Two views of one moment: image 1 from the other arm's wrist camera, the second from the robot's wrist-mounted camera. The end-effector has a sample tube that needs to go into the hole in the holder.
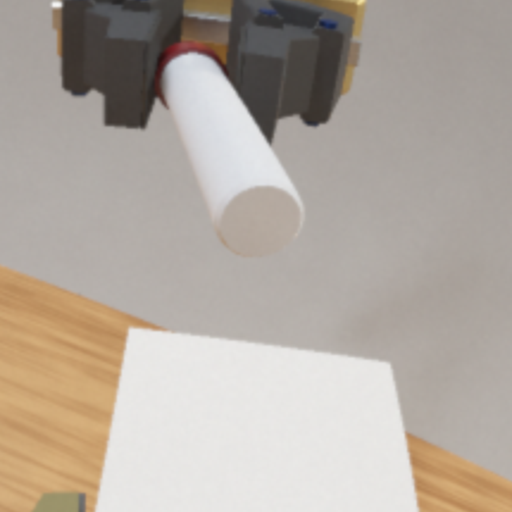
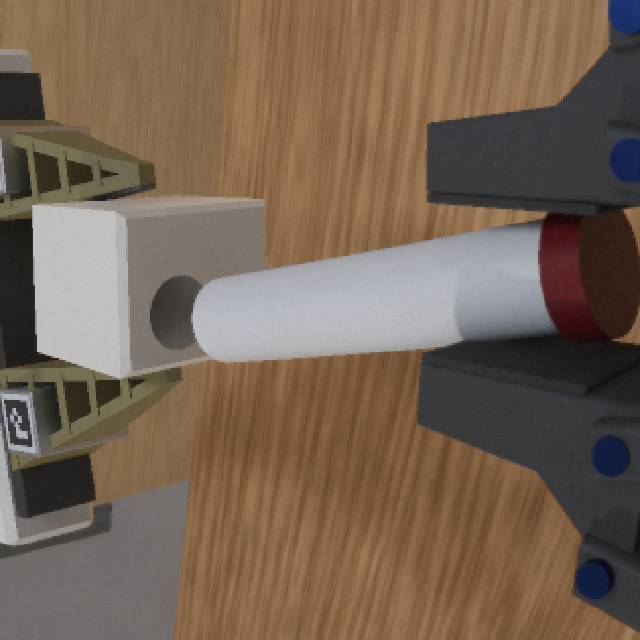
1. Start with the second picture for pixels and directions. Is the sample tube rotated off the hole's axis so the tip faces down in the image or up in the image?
Down
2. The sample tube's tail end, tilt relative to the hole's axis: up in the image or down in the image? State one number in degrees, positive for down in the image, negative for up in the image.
-11.1
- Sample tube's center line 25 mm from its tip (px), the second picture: [328, 307]
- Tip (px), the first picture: [261, 221]
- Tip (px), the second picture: [222, 320]
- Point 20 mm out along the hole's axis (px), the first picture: [274, 333]
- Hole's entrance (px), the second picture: [180, 312]
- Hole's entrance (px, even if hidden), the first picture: [278, 421]
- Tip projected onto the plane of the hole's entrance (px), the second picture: [122, 300]
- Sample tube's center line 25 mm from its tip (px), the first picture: [229, 156]
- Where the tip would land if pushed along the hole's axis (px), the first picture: [268, 337]
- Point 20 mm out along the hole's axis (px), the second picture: [245, 325]
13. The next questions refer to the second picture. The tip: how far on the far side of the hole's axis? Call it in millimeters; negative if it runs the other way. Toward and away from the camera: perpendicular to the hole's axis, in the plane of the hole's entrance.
-15.2
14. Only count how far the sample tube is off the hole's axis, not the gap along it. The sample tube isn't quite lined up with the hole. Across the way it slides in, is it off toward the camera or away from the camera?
toward
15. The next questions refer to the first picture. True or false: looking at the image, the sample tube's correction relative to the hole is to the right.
True
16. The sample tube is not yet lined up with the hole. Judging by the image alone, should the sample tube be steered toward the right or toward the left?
Toward the right
